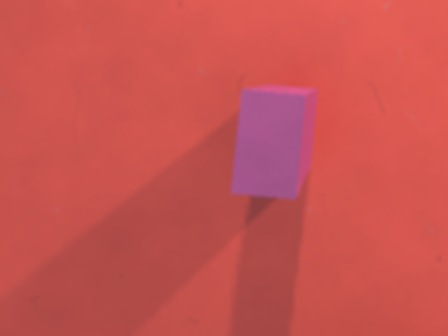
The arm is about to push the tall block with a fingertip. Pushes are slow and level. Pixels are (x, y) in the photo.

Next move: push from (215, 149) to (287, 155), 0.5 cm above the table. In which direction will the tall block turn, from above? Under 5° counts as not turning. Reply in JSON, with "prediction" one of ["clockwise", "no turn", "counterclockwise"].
{"prediction": "counterclockwise"}
